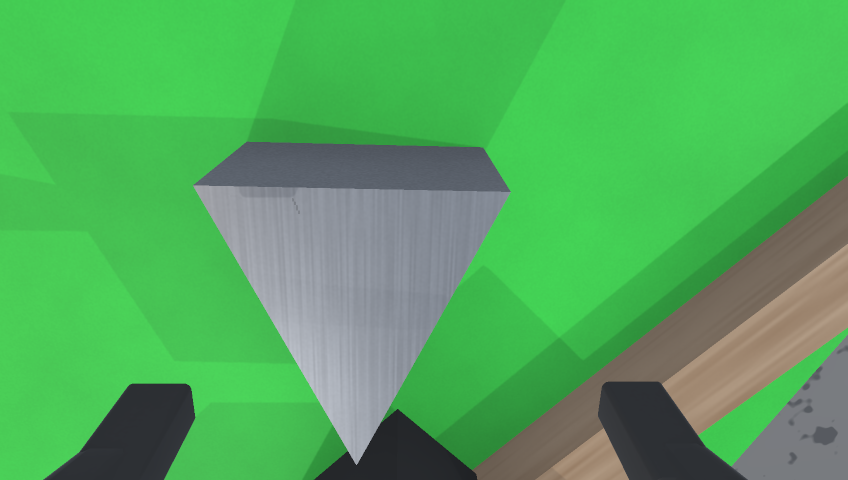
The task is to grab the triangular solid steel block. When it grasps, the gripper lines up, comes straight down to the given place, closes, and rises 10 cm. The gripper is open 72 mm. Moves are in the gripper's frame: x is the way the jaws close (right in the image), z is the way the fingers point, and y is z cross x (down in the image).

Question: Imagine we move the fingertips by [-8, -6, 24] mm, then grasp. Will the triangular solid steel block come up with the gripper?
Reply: No.
